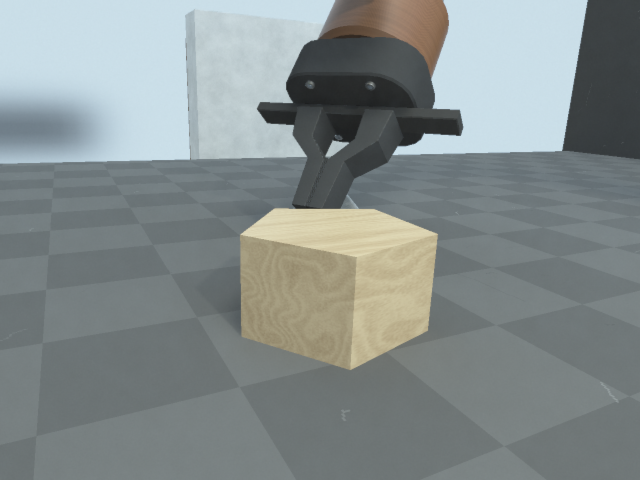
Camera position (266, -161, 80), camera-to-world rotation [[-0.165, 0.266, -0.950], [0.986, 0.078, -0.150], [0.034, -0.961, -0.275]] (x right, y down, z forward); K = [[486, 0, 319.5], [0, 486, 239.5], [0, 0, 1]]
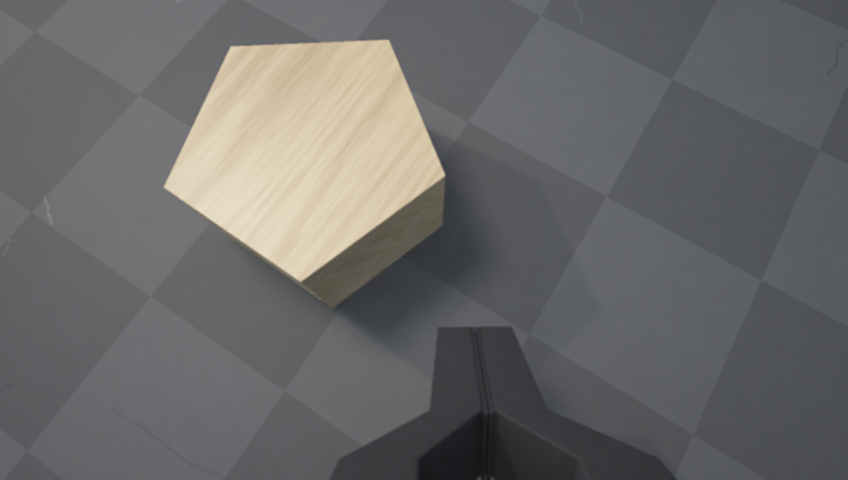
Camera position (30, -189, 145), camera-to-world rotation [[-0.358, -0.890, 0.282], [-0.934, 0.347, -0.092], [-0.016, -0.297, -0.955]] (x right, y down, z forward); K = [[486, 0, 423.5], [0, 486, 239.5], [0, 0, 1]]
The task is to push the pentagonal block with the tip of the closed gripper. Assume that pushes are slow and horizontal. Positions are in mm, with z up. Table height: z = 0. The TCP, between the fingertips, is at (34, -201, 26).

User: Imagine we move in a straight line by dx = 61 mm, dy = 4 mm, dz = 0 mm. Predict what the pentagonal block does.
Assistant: It slides, and turns counterclockwise by about 25° (seen from above).
